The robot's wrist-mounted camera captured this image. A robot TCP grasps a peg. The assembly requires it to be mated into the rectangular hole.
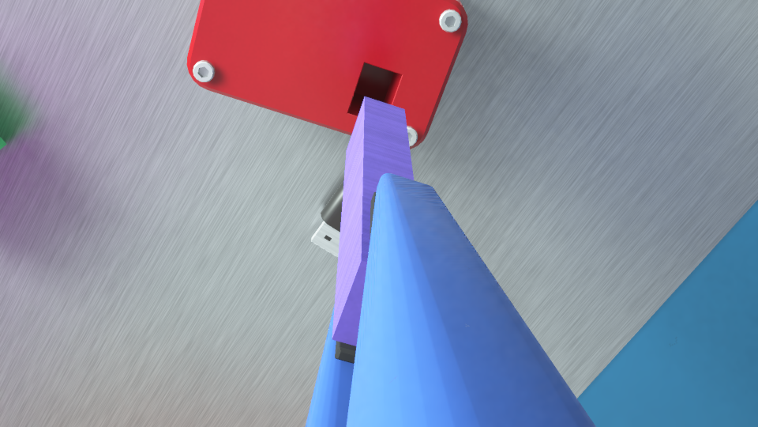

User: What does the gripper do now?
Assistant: It's lined up and straight, so push it straight in.
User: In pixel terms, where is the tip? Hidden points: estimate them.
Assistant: x=375, y=129
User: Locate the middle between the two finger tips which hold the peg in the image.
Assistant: x=382, y=245
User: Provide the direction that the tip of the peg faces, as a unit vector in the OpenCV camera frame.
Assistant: [-0.01, -0.43, 0.90]
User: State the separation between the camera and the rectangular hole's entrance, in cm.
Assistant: 21.9 cm
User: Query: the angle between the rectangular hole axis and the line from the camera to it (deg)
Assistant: 17
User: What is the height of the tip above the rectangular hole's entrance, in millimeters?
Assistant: 29.5
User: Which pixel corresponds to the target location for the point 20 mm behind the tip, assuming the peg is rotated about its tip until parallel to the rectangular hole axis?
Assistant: x=375, y=160
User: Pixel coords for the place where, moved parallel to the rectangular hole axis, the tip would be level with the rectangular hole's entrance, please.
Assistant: x=375, y=94
